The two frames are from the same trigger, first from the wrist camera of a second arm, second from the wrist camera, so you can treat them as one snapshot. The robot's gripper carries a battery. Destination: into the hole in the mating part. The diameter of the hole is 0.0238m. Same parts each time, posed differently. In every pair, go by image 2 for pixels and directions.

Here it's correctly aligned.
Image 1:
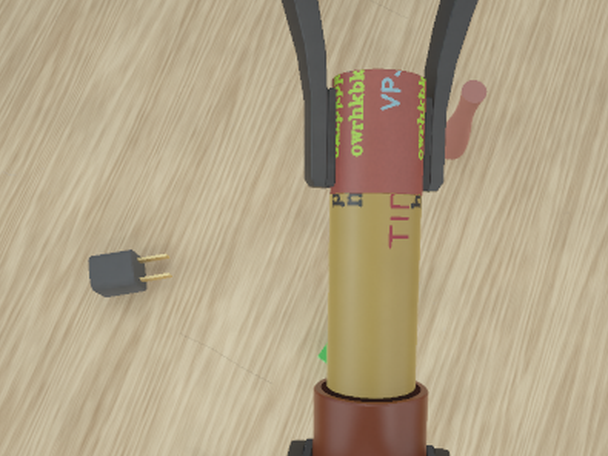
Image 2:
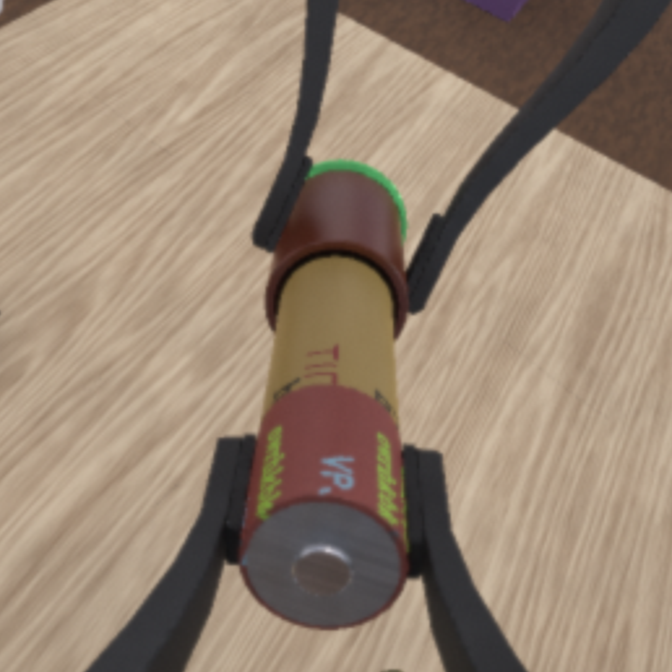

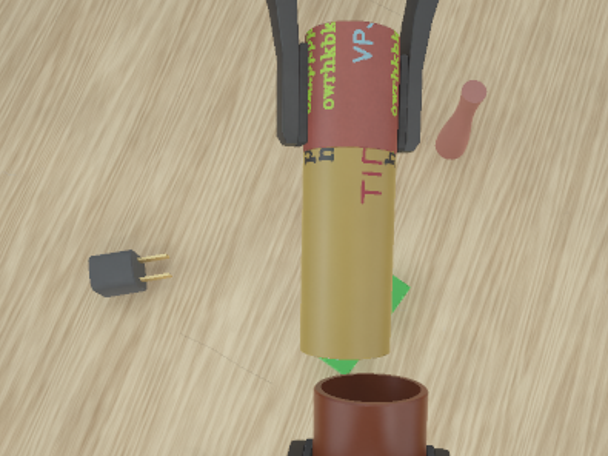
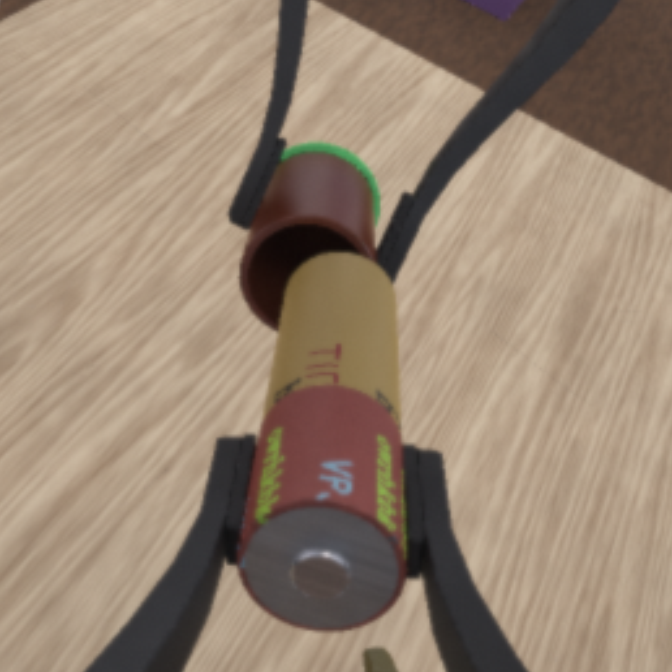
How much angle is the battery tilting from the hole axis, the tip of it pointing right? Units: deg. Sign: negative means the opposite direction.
1
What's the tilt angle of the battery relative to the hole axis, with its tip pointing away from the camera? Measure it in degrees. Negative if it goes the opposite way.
-1
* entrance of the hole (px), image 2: [307, 279]
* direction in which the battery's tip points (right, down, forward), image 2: [0.12, -0.38, 0.92]
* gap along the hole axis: 9.1 mm

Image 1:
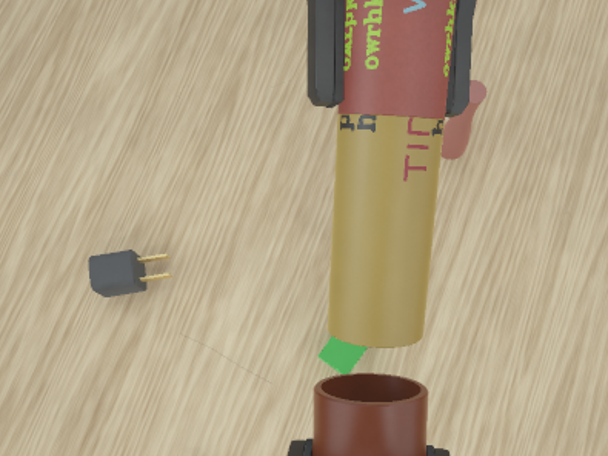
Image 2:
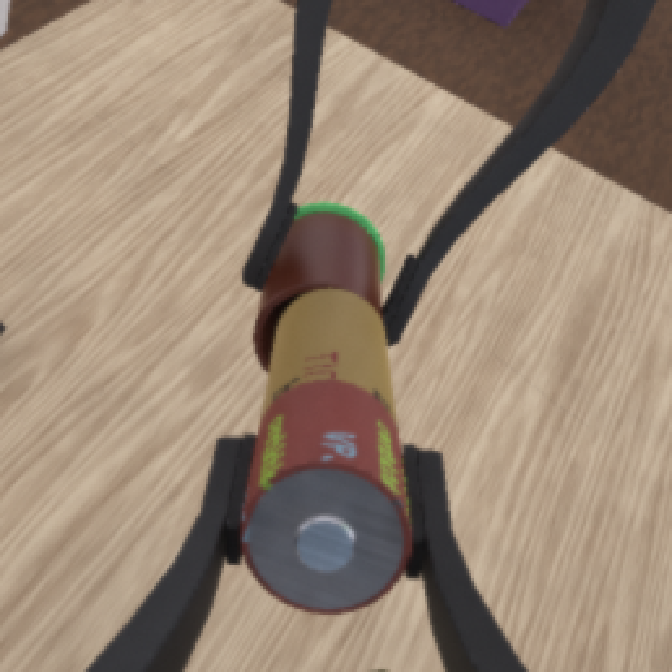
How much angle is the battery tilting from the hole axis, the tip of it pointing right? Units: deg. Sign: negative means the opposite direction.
0
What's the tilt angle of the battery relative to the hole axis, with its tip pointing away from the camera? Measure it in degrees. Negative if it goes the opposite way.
9
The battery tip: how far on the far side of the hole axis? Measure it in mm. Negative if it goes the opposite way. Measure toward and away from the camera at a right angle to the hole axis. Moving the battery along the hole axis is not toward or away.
-9.0
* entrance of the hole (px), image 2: [317, 342]
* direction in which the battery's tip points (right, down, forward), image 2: [0.09, -0.22, 0.97]
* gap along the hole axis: 15.1 mm

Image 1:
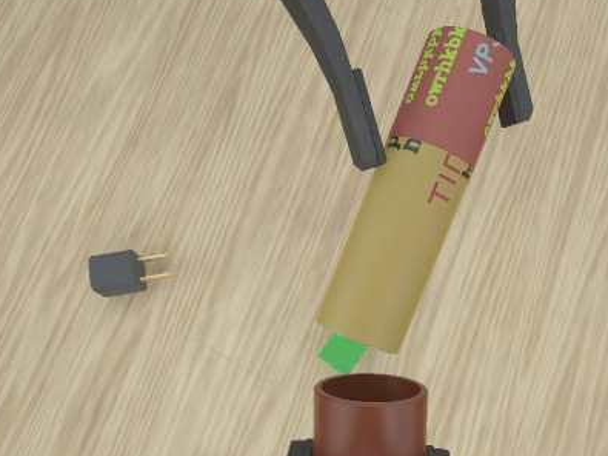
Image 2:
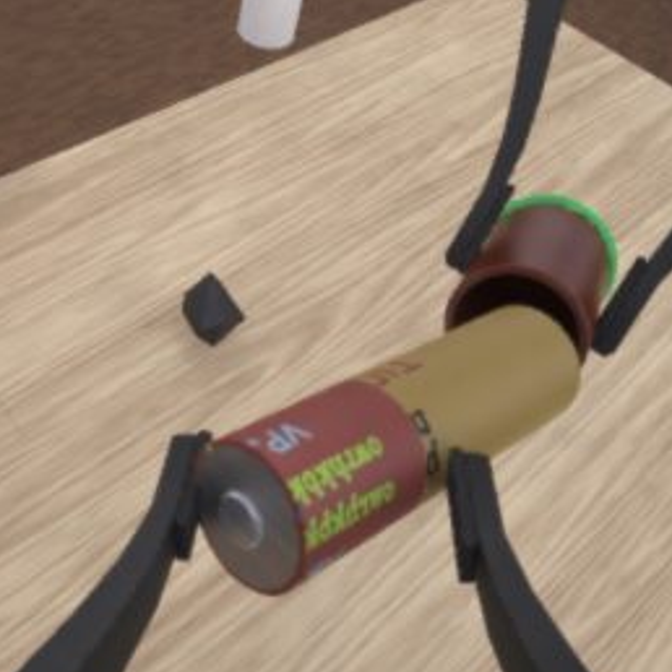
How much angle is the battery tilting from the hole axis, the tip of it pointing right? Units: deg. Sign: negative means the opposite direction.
21
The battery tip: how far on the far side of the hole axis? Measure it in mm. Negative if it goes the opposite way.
-1.4
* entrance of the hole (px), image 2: [514, 332]
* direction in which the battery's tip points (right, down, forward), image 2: [0.71, -0.17, 0.69]
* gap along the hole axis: 12.3 mm
